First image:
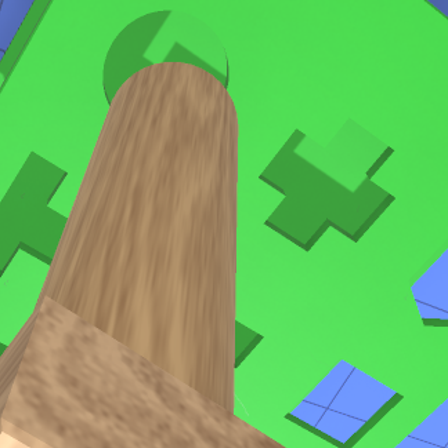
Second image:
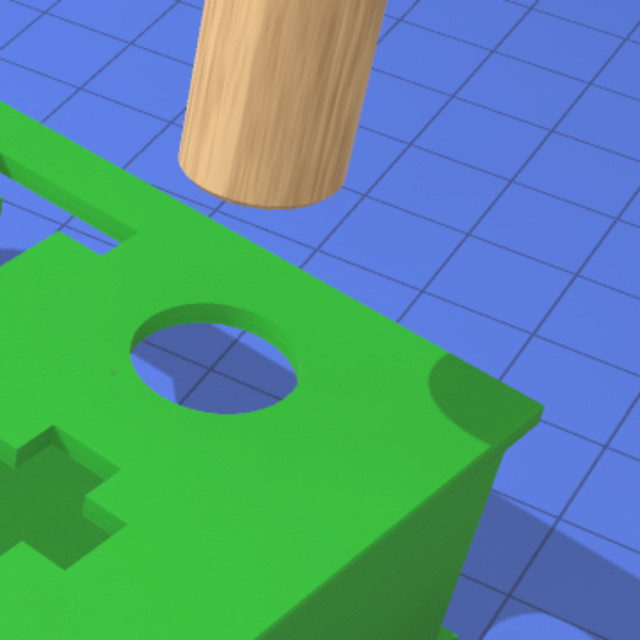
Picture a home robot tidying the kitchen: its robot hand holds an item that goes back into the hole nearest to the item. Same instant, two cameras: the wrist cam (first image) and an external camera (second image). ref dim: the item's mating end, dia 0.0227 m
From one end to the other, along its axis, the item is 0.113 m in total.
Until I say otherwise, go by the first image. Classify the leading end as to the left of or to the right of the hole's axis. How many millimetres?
0.4 mm left

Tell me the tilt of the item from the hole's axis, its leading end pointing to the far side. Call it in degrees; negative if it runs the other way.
1.4

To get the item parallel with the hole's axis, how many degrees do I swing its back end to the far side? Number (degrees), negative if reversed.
1.4

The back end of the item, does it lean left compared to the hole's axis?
Yes

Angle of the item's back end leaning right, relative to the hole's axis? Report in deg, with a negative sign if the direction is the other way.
-6.8

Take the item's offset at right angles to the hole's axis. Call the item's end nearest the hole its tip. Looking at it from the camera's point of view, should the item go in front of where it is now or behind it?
behind
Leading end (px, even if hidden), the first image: (172, 127)
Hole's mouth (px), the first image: (165, 77)
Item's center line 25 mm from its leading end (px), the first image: (161, 183)
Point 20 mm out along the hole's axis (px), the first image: (171, 109)
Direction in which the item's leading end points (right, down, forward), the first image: [0.11, -0.59, 0.80]
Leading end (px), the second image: (259, 173)
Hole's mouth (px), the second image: (215, 357)
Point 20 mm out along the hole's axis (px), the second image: (238, 247)
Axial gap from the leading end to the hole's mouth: 32.3 mm
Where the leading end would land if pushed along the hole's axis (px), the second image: (222, 355)
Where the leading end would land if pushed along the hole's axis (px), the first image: (163, 73)
